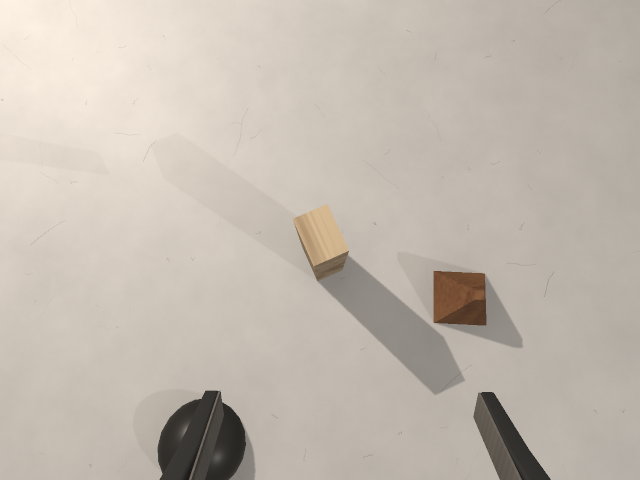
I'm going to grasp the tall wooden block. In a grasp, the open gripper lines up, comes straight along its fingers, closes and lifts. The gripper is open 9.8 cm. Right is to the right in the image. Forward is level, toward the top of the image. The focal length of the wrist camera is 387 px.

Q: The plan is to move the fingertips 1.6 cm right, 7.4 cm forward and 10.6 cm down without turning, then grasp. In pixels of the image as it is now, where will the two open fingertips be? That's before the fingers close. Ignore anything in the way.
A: (291, 256) and (432, 256)

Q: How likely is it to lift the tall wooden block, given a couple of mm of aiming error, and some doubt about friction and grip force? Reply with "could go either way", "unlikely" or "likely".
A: unlikely
